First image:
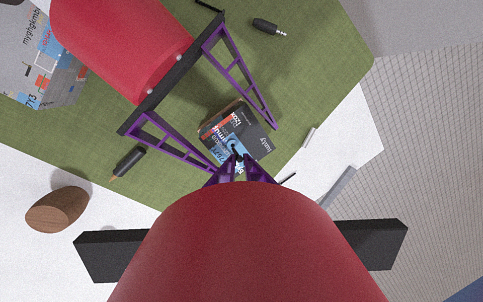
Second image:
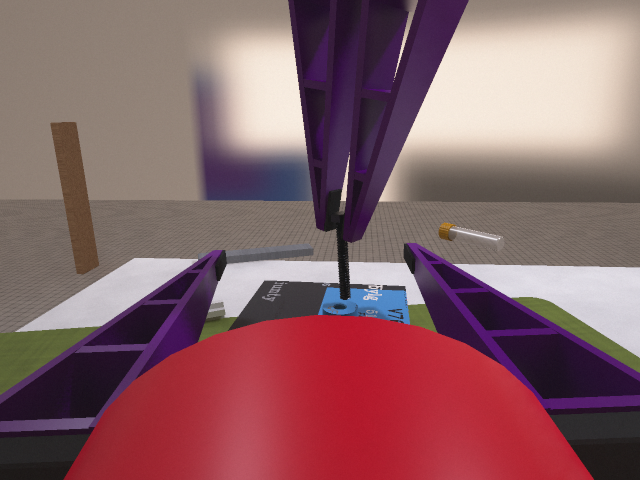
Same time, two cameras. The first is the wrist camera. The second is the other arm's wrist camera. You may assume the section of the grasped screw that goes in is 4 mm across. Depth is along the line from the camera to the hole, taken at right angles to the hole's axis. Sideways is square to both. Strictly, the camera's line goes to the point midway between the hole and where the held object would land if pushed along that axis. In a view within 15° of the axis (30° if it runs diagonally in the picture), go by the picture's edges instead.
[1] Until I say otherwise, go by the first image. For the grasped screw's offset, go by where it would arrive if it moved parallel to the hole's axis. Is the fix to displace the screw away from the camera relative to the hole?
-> No
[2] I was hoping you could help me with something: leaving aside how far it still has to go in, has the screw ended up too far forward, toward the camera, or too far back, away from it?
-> back
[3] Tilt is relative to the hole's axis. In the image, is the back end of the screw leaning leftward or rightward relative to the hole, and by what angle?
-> Rightward, 3°
